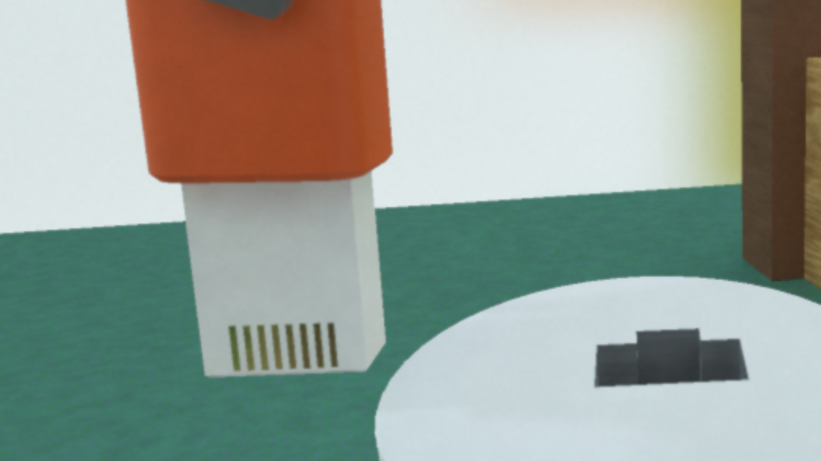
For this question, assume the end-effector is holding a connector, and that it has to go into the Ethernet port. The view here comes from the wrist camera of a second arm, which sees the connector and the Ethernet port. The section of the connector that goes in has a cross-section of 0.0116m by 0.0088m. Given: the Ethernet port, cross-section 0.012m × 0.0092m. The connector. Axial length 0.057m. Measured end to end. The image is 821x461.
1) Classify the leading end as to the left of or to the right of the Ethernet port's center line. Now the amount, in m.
0.0283 m left
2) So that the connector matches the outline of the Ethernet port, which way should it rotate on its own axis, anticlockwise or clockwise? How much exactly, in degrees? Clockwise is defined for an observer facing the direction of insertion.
1° clockwise
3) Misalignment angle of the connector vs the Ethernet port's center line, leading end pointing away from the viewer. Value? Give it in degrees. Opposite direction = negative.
-10
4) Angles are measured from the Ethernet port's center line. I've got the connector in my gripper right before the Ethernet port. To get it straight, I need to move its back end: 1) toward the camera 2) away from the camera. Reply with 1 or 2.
1
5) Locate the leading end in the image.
(300, 361)
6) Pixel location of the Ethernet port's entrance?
(670, 361)
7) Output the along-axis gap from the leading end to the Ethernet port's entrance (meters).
0.0013
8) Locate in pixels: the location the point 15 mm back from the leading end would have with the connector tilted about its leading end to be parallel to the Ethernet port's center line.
(264, 178)
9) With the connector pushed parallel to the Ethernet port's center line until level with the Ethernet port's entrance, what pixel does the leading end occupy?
(303, 376)
